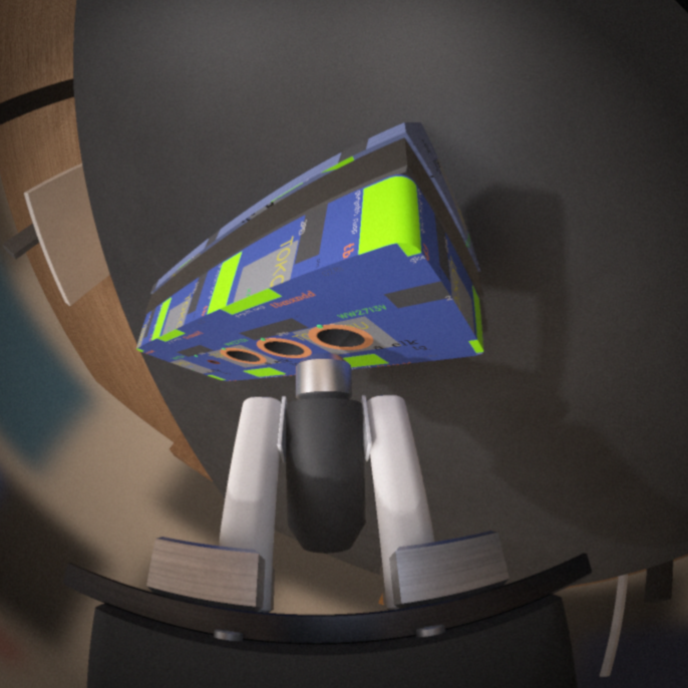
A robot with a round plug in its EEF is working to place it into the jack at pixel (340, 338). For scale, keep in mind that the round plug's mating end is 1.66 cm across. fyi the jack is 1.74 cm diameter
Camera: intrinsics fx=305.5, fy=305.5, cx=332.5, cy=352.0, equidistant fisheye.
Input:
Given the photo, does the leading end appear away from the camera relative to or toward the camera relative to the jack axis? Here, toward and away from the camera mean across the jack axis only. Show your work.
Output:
Leading end at [323, 359], jack at [340, 338]
Gap along the axis ≈ 12.6 mm
Pushed straight in, it lands at [328, 321]
Its miss has a component of 15.0 px toward the camera
Scale that way ≈ 1.16 px/mm
Offset = 15.0 / 1.16 = 12.9 mm
Final answer: toward

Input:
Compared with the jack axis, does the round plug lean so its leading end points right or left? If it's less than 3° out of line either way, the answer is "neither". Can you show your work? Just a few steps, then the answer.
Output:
Leading end at [323, 359]
50 mm back along its center line: [326, 528]
If it were straight, that would be at [303, 526]
The difference has a component of 23.2 px right
At about 3.56 px/mm, that's 23.2 / 3.56 = 6.5 mm
Its back end leans asin(6.5 / 50) = 7° that way, so its leading end points left
Final answer: left
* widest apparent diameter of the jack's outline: 49 px
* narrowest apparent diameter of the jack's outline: 18 px
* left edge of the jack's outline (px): [316, 335]
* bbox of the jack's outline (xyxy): [316, 328, 364, 347]
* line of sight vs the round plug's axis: 72°
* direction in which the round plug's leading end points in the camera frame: [-0.02, -0.94, 0.33]
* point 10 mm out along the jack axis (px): [337, 365]
